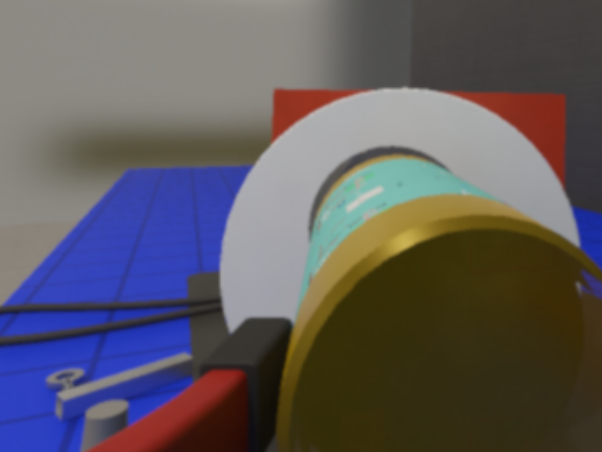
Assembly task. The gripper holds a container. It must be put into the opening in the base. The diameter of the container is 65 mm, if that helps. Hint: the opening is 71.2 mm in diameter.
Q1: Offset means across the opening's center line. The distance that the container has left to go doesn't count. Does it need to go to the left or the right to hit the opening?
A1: left
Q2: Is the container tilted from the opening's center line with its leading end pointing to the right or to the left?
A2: Left
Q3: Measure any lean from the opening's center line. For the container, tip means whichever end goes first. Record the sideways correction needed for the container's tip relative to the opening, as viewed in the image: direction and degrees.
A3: Right, 14°
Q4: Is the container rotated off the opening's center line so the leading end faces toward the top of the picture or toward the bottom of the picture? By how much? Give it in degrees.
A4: 0°
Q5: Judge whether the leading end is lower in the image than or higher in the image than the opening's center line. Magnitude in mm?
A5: 0 mm
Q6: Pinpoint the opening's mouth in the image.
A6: (390, 228)
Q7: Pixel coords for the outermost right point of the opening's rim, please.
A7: (473, 228)
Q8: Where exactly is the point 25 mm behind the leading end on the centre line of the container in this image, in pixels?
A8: (402, 250)
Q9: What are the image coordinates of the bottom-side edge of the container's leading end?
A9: (395, 311)
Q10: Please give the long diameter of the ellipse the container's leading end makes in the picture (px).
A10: 156
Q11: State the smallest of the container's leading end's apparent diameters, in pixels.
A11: 146
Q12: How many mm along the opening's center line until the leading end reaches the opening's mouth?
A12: Hard to tell from nearly end-on: roughly 0 to 20 mm. A side view would help.
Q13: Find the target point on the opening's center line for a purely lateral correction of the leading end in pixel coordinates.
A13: (385, 235)
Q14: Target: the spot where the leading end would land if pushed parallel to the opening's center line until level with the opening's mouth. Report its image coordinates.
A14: (400, 227)
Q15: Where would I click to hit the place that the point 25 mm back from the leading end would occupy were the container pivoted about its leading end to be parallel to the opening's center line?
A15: (385, 250)
